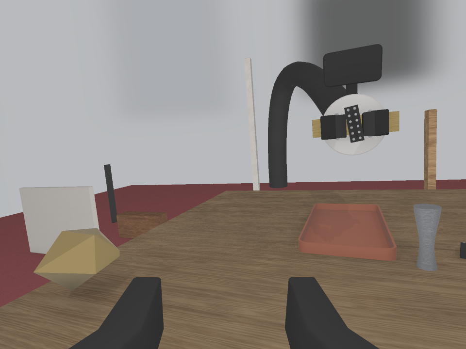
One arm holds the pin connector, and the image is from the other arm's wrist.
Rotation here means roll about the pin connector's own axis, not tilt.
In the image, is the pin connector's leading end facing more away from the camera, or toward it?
toward

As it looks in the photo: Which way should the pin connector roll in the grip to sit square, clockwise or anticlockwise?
clockwise
